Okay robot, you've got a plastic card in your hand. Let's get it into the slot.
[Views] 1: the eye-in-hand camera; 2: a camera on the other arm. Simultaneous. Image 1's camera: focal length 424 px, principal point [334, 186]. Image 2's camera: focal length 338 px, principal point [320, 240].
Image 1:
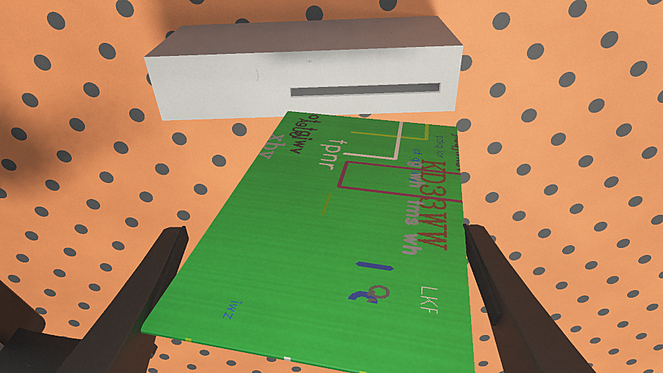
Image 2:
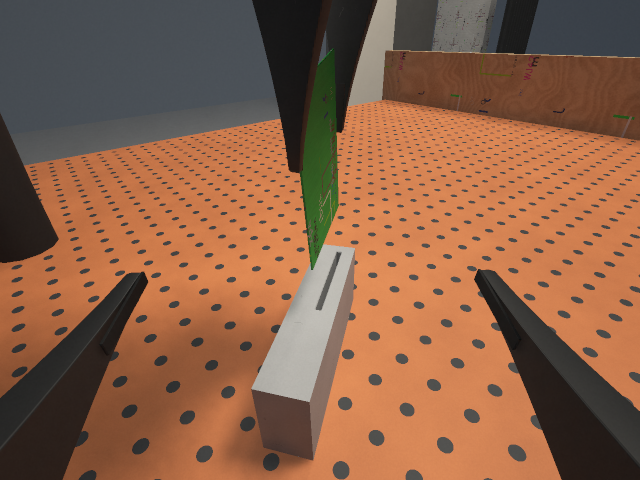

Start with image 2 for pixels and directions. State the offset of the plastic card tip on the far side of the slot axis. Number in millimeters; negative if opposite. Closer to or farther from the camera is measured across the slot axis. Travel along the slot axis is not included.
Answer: 0.3

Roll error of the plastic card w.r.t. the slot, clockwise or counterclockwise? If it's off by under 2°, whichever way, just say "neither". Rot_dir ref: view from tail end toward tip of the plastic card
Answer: clockwise

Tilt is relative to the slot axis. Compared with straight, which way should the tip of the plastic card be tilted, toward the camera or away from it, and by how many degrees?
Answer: Toward the camera, 11°

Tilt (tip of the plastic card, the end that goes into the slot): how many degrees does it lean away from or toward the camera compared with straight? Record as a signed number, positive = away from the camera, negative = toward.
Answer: 11°

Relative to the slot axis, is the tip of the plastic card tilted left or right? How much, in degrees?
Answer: 2° right

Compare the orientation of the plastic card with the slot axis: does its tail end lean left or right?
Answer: left
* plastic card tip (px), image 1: [369, 119]
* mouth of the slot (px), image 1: [364, 90]
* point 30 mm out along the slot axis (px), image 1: [370, 125]
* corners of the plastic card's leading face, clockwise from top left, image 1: [292, 111], [452, 126], [451, 128], [292, 113]
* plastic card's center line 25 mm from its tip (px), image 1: [357, 160]
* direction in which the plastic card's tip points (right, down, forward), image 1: [0.20, -0.57, 0.80]
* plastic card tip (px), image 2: [326, 234]
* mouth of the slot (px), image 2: [329, 277]
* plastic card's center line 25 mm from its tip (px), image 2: [323, 198]
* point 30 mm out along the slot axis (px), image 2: [329, 234]
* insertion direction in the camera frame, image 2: [0.02, 0.85, 0.53]
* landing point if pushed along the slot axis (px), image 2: [326, 277]
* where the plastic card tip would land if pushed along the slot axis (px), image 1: [364, 85]

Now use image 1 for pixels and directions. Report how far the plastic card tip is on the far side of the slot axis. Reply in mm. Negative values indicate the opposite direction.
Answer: -1.7

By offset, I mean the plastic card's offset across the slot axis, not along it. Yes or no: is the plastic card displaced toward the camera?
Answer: Yes
